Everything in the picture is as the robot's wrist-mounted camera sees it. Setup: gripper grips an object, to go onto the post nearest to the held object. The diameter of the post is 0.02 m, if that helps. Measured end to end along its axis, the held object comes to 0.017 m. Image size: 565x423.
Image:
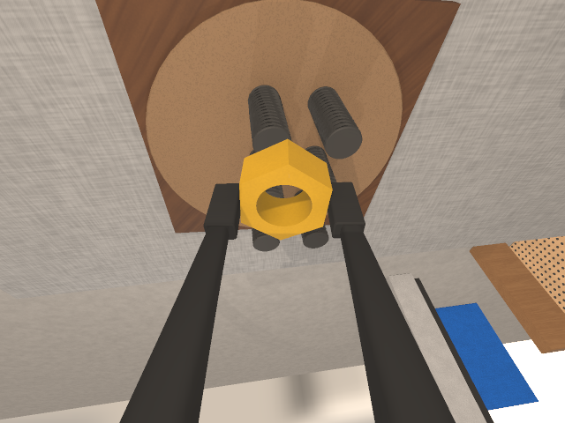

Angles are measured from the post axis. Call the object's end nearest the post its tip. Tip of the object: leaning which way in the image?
Right
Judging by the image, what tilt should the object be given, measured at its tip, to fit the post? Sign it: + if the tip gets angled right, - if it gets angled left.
-7°
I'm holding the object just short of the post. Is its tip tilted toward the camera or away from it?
Away from the camera.
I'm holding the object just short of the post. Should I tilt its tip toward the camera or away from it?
Toward the camera.
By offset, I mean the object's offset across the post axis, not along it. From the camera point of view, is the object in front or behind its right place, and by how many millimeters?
In front, 2.4 mm
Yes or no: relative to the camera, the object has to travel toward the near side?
No
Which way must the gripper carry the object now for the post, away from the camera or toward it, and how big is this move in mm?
Away from the camera, 2.4 mm.
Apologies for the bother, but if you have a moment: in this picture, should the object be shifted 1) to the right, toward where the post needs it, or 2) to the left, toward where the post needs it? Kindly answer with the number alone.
2
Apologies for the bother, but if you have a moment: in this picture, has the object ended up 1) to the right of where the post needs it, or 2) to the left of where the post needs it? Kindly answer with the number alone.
1
